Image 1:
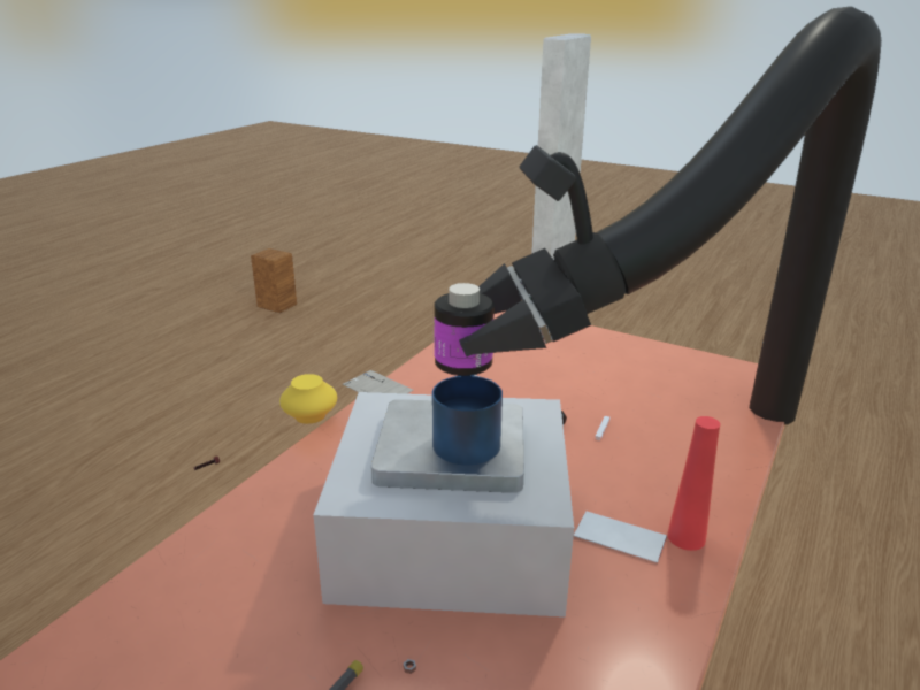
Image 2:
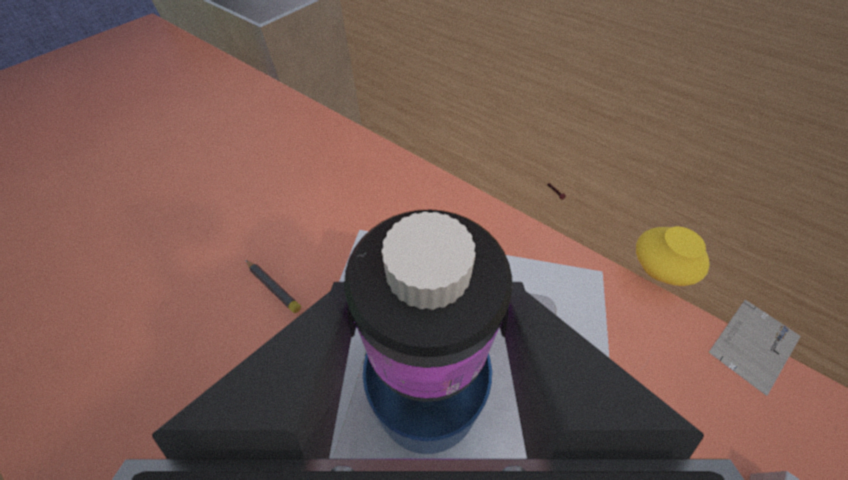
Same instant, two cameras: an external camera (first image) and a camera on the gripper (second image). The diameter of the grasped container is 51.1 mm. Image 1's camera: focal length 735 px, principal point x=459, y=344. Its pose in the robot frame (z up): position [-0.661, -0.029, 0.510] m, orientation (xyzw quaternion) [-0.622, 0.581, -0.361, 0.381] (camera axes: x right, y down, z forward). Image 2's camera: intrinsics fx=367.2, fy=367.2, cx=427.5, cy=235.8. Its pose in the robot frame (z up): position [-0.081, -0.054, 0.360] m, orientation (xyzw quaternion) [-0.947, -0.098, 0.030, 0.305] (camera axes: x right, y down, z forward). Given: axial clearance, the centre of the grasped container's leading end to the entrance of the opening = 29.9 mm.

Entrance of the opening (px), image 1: x=467, y=392
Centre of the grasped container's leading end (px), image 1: x=463, y=363
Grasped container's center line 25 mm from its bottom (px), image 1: x=463, y=337
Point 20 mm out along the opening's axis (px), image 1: x=467, y=372
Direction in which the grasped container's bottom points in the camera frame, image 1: [-0.01, 0.90, 0.45]
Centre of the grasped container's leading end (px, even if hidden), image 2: x=427, y=338
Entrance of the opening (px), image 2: x=427, y=367
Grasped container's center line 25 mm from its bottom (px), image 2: x=427, y=315
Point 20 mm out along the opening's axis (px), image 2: x=427, y=354
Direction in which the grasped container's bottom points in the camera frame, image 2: [-0.01, 0.58, 0.81]
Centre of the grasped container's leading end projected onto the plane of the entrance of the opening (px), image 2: x=427, y=360
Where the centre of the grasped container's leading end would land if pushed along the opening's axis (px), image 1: x=463, y=392
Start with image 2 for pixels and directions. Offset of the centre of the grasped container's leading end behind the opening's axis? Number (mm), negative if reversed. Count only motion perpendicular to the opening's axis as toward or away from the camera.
3.7
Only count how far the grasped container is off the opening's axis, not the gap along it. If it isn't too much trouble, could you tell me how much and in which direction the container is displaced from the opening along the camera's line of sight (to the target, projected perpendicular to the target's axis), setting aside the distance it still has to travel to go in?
3.7 mm away from the camera
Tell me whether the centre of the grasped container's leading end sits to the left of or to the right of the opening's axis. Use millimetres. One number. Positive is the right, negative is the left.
0.0
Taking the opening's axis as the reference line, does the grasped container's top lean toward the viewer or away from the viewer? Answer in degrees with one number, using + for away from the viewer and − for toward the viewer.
0
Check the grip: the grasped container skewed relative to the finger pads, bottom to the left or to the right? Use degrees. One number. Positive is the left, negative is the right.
0
